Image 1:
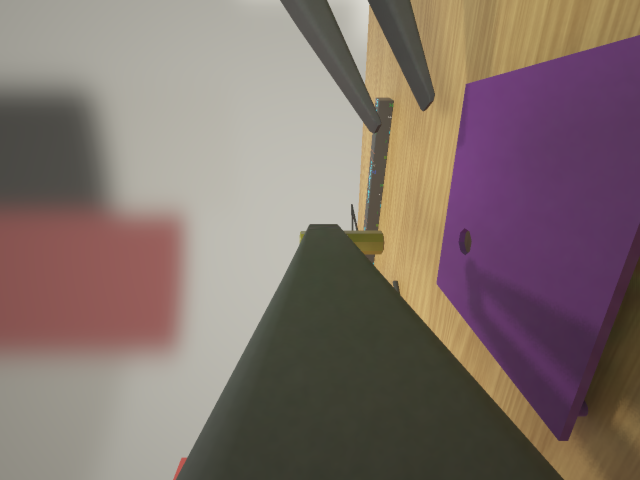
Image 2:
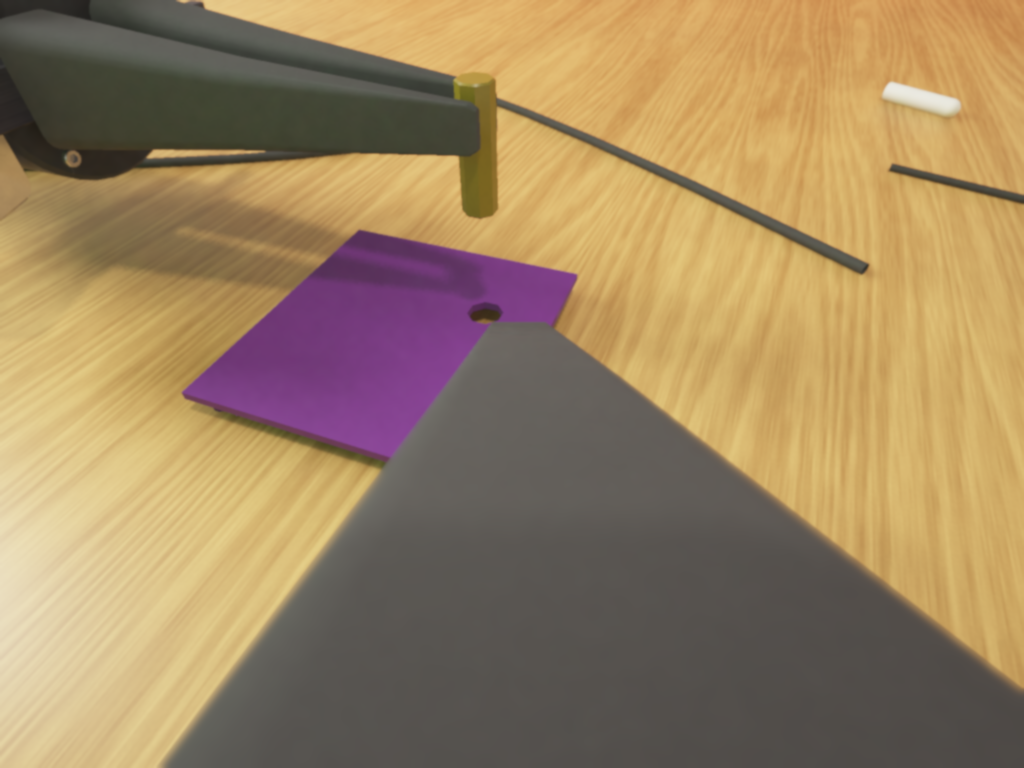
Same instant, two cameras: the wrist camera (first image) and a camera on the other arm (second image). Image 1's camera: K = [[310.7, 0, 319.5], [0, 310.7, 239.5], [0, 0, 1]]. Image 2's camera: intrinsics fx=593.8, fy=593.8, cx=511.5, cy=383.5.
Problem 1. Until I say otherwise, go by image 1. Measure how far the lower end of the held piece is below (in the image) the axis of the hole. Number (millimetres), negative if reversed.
0.2
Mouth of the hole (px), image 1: (464, 241)
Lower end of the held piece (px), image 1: (381, 242)
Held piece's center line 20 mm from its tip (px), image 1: (332, 242)
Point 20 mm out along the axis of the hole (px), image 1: (416, 241)
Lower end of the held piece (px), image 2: (480, 210)
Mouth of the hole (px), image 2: (485, 312)
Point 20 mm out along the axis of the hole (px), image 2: (483, 256)
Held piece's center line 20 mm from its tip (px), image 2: (477, 135)
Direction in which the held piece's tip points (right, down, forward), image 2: [0.00, 0.72, 0.70]
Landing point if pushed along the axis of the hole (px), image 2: (484, 312)
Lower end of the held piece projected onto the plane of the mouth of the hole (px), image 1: (465, 242)
